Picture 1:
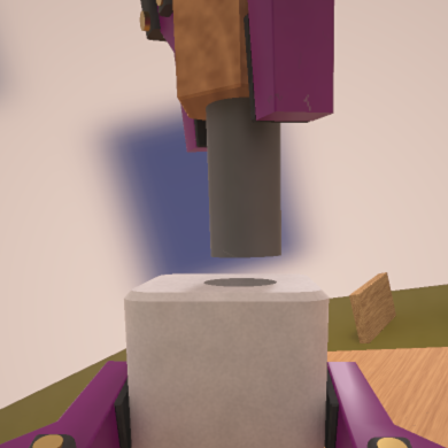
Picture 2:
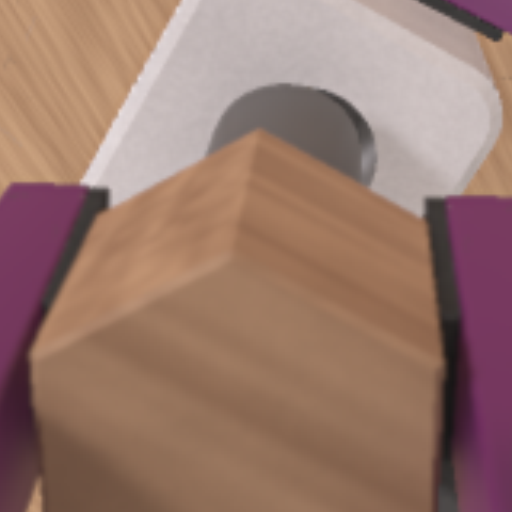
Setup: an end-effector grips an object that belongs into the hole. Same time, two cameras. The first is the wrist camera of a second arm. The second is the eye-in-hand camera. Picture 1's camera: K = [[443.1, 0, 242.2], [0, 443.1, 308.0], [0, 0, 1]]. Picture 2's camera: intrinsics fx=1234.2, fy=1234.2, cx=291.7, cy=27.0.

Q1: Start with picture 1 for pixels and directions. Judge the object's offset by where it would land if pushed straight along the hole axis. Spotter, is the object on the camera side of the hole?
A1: No

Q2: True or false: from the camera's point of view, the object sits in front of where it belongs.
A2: False

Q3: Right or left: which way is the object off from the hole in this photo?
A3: It's off to the right.
